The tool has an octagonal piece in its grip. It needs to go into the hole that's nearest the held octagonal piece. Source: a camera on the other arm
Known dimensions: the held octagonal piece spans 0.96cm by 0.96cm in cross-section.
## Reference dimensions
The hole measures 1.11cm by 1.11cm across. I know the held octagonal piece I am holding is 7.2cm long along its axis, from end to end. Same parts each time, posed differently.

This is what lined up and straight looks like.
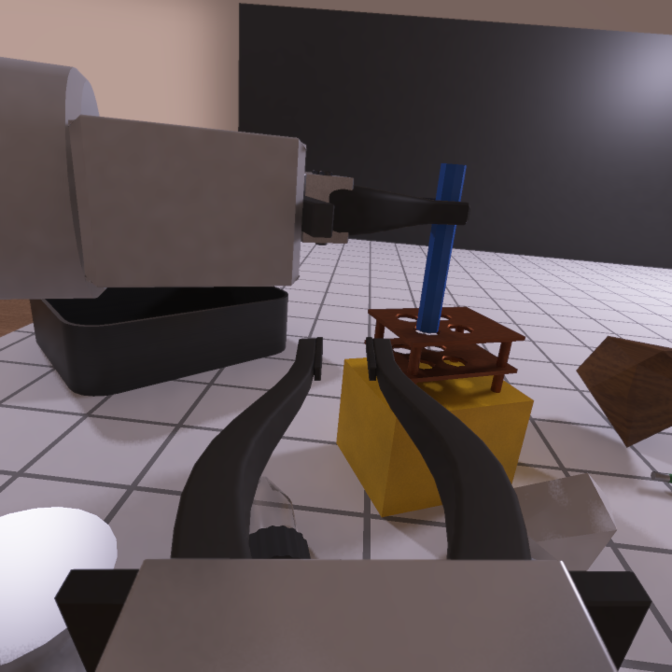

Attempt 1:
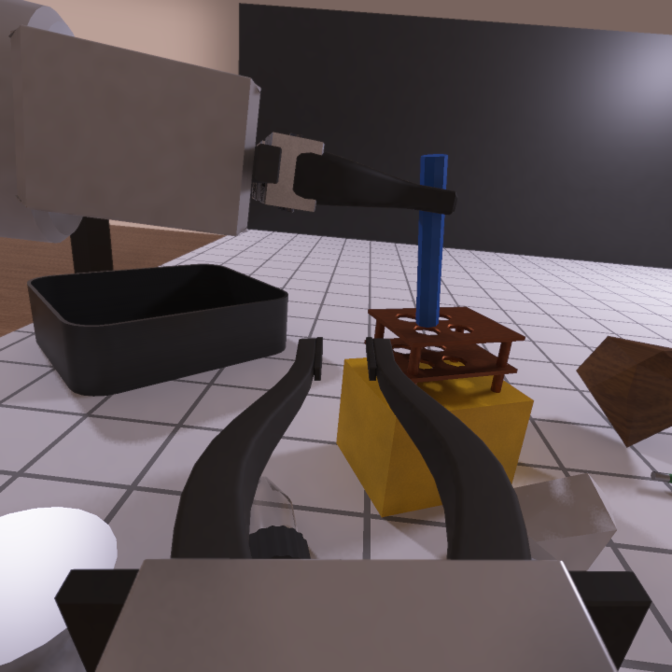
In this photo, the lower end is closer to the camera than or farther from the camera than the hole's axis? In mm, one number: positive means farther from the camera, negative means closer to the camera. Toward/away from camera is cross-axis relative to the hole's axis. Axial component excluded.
-0.5
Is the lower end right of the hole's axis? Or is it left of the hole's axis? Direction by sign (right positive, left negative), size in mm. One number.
-0.5
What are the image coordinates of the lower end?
x=427, y=322
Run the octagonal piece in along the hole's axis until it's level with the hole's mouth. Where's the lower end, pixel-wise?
x=425, y=330
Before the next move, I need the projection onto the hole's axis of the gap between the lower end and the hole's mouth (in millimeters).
3.6 mm
